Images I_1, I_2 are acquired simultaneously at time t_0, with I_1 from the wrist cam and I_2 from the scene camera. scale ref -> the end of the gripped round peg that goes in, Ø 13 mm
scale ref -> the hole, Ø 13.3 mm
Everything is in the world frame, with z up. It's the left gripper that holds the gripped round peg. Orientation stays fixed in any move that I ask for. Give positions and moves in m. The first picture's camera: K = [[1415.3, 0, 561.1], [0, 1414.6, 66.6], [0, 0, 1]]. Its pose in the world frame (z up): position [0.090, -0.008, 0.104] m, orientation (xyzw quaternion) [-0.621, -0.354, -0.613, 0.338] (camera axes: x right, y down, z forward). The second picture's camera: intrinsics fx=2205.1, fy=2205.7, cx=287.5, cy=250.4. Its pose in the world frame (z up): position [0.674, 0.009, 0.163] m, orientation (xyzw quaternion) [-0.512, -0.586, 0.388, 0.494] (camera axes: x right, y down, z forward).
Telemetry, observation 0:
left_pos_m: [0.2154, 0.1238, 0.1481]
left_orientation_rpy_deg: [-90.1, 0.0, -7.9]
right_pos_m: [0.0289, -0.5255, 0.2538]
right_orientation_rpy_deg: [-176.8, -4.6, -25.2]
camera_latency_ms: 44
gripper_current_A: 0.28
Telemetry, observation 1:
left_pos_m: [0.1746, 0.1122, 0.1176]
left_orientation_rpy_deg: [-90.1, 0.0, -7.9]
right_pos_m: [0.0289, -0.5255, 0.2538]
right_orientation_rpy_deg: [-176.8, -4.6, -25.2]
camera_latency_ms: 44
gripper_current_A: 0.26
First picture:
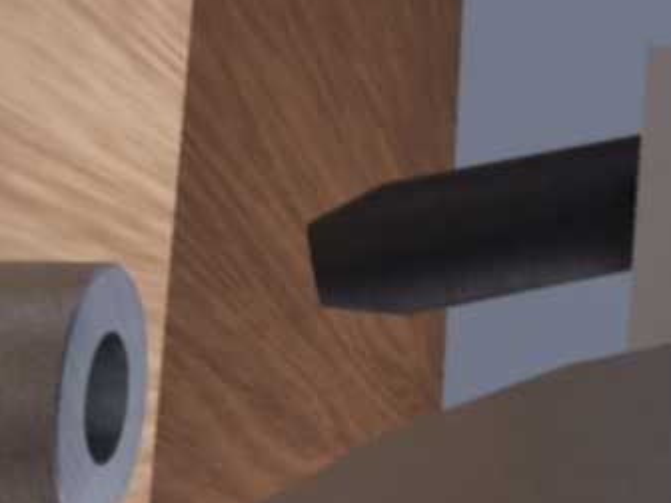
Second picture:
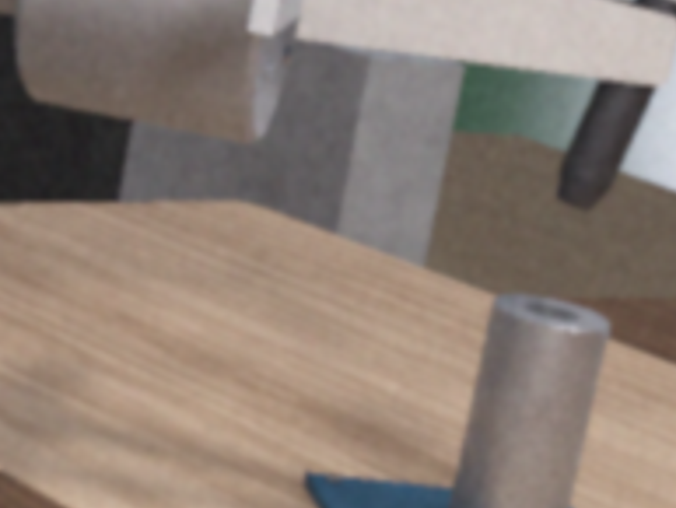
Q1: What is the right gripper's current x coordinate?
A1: 0.0289 m
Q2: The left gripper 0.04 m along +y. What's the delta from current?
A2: [0.0000, 0.0400, 0.0000]
